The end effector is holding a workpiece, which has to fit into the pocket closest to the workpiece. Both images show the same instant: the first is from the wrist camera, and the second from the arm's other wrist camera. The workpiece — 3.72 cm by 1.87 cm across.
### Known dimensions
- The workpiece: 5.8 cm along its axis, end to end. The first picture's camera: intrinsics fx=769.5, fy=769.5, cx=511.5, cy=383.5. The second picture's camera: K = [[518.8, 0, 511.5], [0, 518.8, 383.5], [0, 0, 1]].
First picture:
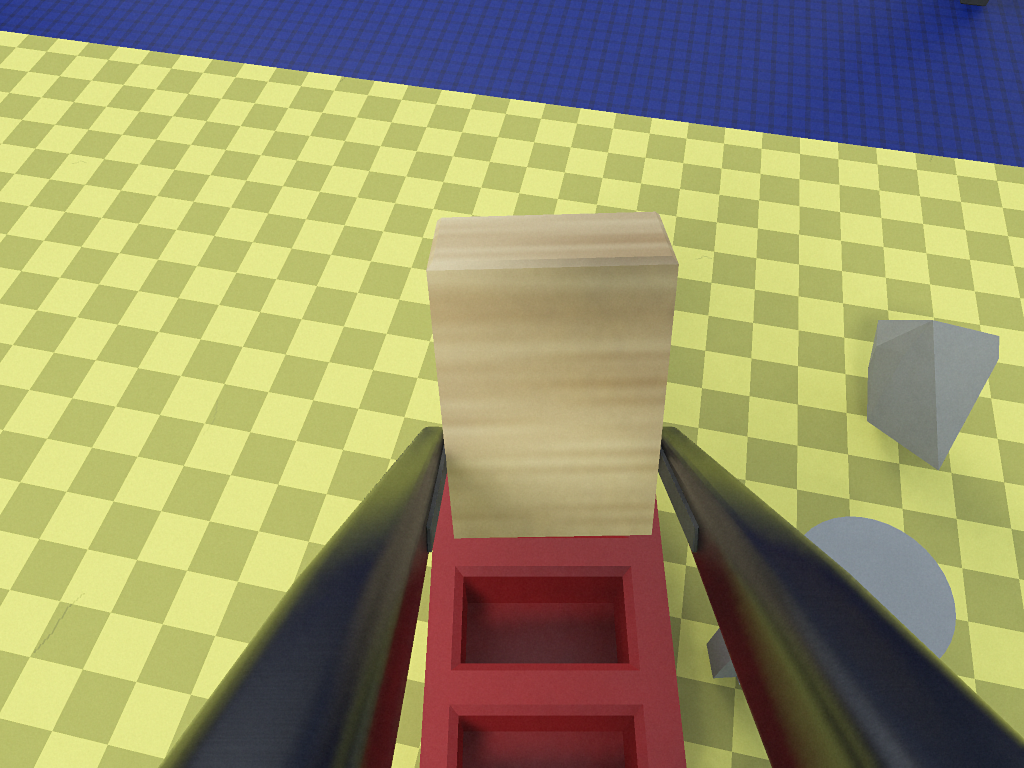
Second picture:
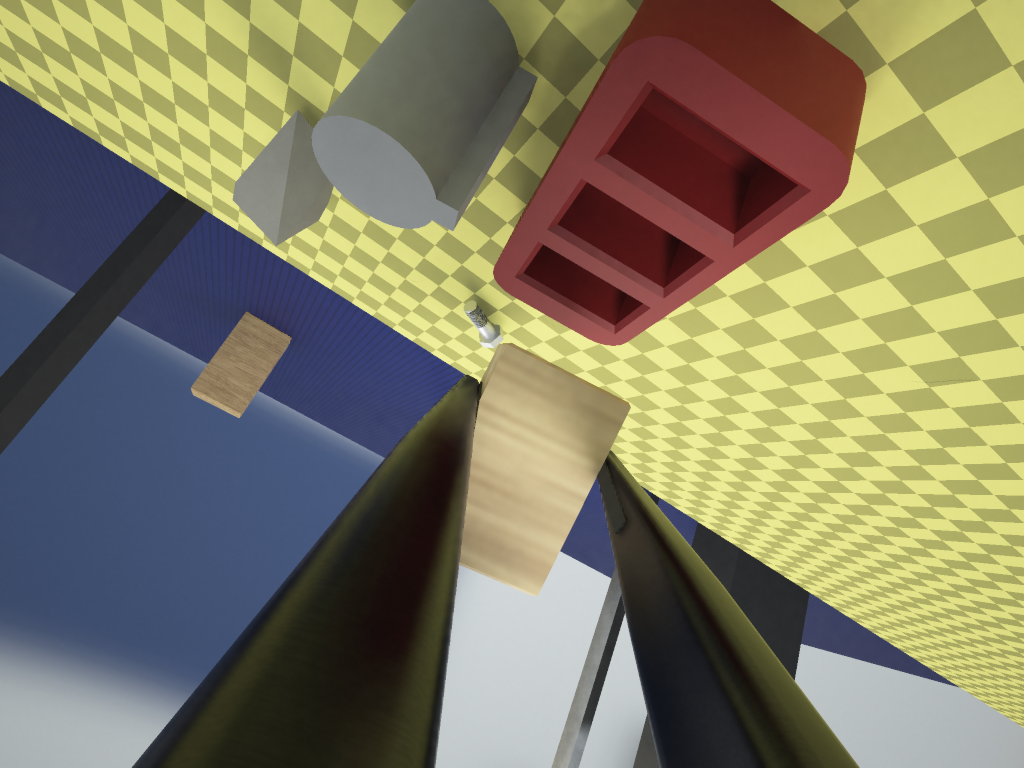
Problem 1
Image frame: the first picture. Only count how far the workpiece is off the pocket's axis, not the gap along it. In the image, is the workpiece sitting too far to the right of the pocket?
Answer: No

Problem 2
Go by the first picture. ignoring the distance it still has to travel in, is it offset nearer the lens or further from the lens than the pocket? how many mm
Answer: further from the lens, 9.9 mm

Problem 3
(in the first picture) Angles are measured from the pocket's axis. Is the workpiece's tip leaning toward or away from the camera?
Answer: It's leaning toward the camera.

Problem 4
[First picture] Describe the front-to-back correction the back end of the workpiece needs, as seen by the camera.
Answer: Leaning toward the camera

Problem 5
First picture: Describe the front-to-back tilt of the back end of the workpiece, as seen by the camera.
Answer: Leaning away from the camera

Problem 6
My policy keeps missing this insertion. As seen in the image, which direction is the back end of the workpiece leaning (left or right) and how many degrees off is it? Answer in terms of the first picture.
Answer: Left, 5 degrees

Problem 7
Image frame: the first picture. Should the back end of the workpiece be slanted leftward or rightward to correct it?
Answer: It should be slanted rightward.

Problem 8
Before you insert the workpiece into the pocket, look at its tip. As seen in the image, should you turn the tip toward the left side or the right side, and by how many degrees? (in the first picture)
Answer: The left side, 5 degrees
